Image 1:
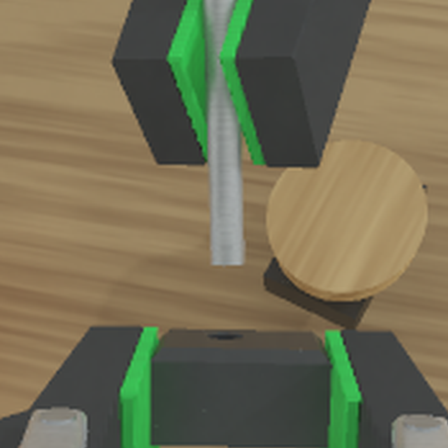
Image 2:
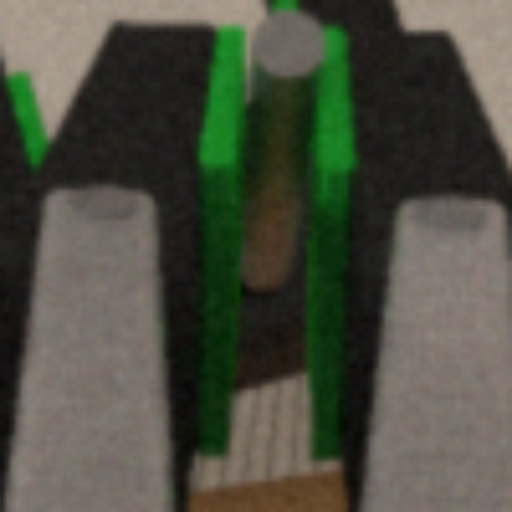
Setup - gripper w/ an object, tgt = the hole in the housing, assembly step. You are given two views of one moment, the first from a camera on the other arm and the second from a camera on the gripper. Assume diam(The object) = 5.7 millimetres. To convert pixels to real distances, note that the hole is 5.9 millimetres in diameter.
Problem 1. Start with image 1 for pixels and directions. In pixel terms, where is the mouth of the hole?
[224, 336]
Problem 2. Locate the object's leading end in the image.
[227, 263]
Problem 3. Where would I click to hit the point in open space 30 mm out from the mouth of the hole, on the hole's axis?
[227, 153]
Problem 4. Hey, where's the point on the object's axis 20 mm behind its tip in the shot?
[224, 141]
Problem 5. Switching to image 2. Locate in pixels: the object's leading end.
[263, 263]
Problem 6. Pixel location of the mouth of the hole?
[257, 273]
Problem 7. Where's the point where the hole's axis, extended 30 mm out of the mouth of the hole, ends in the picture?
[257, 170]
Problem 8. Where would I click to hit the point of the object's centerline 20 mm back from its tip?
[272, 188]
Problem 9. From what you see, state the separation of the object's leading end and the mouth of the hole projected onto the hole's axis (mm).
11.9
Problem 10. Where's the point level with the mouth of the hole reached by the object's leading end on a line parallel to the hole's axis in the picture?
[262, 298]
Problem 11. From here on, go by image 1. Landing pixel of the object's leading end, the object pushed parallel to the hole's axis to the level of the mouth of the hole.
[226, 332]
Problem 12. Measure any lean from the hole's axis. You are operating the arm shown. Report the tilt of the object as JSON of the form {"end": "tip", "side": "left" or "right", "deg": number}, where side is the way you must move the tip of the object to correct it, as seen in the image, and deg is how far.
{"end": "tip", "side": "left", "deg": 2}
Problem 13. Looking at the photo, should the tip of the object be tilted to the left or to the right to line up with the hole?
To the left.
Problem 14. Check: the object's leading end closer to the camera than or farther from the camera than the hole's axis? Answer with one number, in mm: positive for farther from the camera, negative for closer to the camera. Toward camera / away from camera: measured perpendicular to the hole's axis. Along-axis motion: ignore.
2.9
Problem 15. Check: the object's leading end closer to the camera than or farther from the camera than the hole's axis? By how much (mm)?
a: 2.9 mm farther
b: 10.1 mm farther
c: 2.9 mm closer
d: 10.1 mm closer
a
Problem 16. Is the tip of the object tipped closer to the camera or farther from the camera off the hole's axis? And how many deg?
0 degrees
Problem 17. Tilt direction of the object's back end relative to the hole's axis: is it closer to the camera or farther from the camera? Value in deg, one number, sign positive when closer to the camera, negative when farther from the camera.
0
